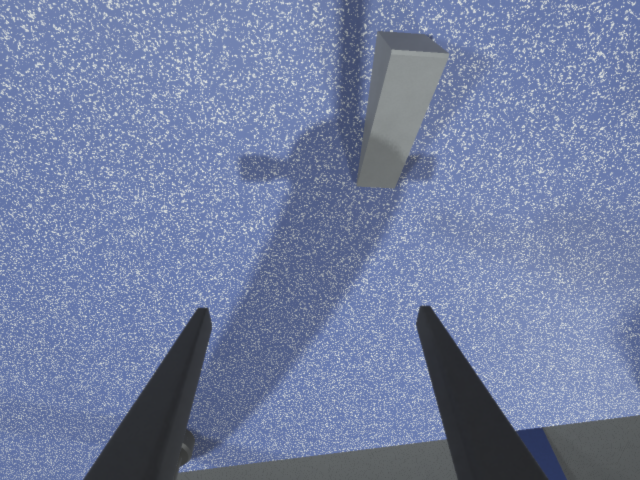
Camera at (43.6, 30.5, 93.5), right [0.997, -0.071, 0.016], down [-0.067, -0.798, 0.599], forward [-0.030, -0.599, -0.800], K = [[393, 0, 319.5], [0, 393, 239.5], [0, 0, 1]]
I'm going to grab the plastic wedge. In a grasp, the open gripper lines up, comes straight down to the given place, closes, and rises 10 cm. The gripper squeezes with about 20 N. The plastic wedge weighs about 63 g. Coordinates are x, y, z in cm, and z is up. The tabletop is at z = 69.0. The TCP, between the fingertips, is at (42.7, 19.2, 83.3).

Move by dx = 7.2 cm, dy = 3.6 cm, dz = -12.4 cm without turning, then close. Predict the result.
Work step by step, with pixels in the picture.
Open fingertips: (364, 102) and (501, 102)
Their height above the table: 1.9 cm
Way in: clear.
The fingers overlap it by 1.9 cm from their tips.
Width at the pads: 2.6 cm
Once gripped, the pads press on it head-on.
Weight: about 63 g
Center of mass: (395, 103), 0.1 cm horizontally from the middle of where it's gripped
The pads can hold that.
Answer: It's held firmly, and lifts cleanly.

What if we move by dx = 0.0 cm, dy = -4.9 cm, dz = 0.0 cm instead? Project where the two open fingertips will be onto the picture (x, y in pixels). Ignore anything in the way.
(236, 389) and (409, 387)

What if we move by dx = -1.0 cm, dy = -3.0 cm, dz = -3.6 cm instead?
(220, 303) and (378, 302)

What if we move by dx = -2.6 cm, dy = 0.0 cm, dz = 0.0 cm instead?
(142, 320) and (349, 318)

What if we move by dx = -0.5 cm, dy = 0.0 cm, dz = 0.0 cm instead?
(198, 317) and (405, 315)
